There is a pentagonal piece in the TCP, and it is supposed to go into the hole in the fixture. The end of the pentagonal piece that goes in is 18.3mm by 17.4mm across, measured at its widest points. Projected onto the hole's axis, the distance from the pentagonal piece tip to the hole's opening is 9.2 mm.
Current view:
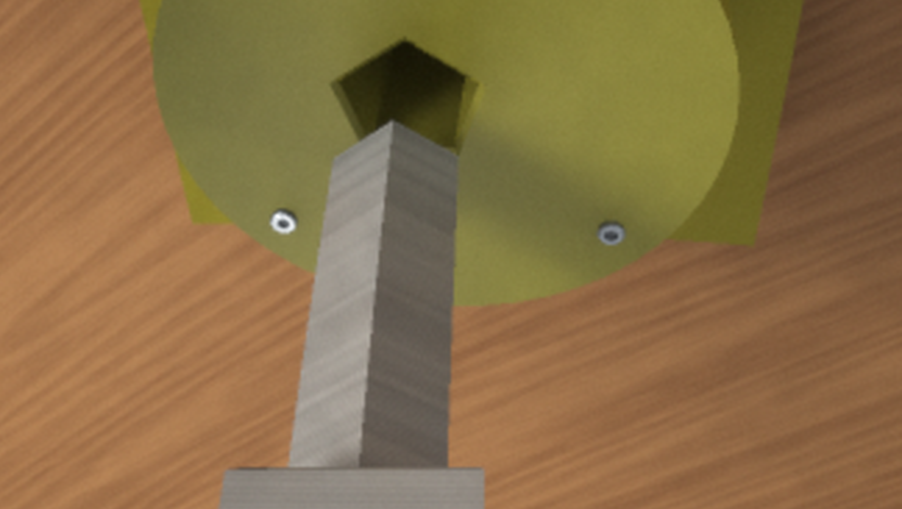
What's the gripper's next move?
Tilt the pentagonal piece's back end 3 degrees left and 2 degrees to the far side, pivoting on its tip. Move the pentagonal piece 6 mm to the near side. Then slide it straight in.
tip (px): (397, 172)
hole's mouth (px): (408, 104)
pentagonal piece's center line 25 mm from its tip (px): (386, 287)
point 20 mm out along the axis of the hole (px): (391, 188)
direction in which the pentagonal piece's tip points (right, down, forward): [0.00, -0.83, 0.56]
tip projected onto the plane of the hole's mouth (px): (404, 135)
